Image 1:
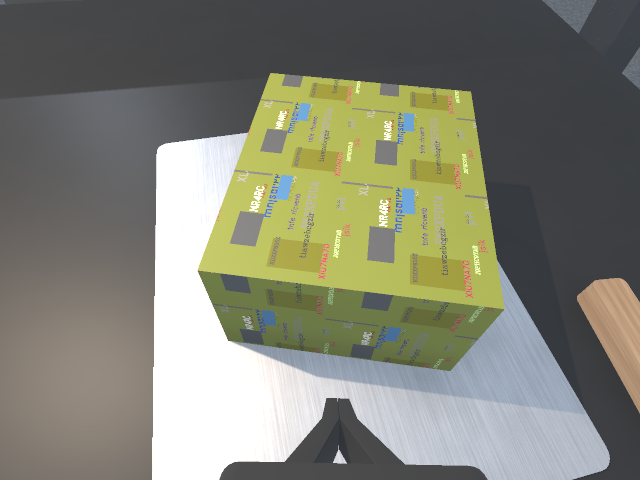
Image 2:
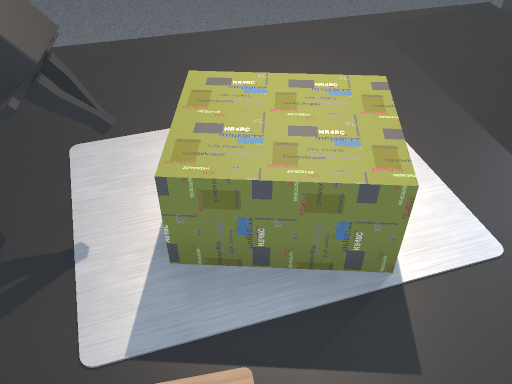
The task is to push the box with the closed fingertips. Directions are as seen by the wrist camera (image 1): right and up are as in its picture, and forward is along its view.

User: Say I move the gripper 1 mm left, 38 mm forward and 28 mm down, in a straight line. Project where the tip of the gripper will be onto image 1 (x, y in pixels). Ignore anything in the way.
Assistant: [332, 434]

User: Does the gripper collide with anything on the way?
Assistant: No.
